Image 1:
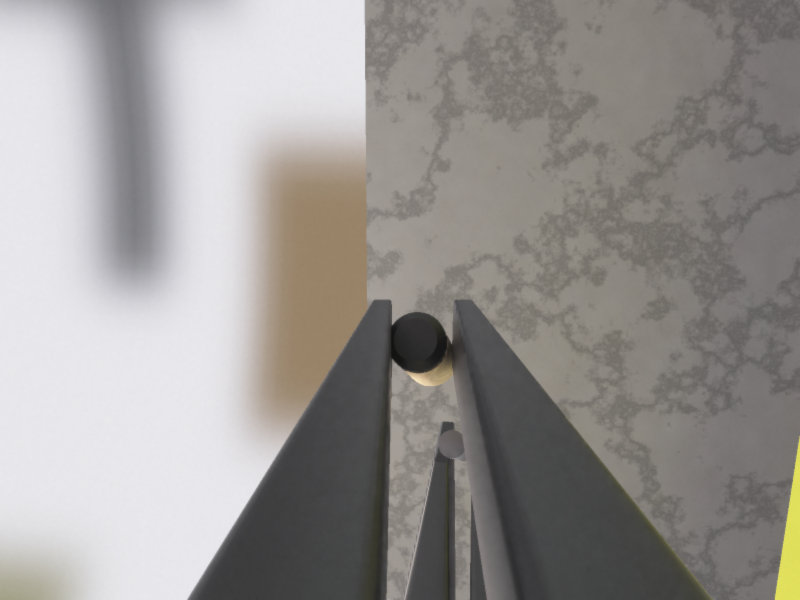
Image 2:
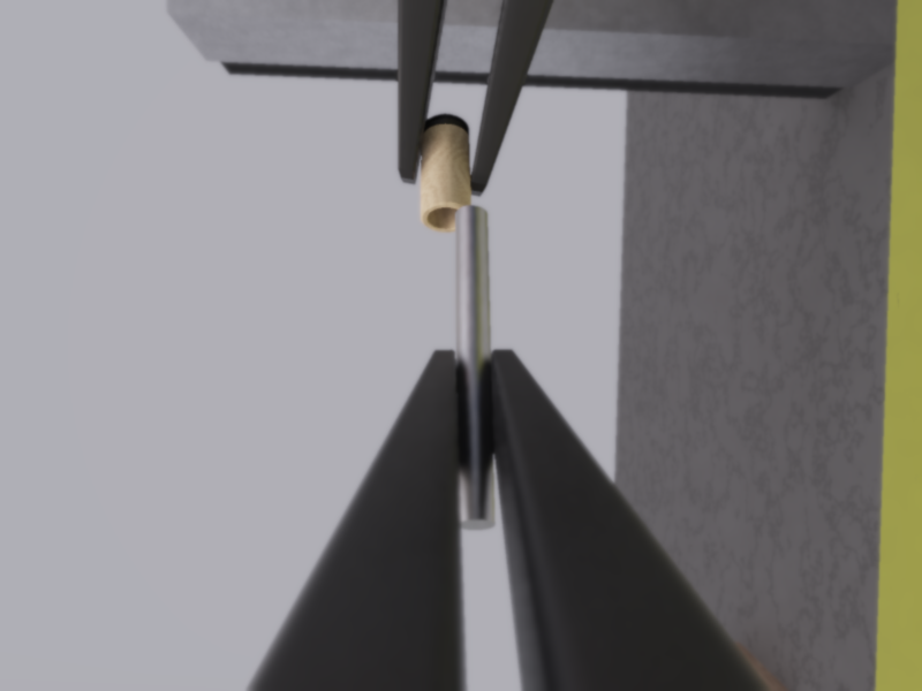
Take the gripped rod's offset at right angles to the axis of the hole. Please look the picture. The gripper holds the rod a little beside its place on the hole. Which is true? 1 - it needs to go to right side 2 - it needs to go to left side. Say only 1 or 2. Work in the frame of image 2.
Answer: 2
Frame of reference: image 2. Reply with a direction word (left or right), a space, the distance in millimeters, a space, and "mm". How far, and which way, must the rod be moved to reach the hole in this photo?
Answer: left 5.2 mm
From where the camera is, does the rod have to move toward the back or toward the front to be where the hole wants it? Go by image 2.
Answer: back
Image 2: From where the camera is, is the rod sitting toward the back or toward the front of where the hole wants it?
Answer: front
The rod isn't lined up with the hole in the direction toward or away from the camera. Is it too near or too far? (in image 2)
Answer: Too near
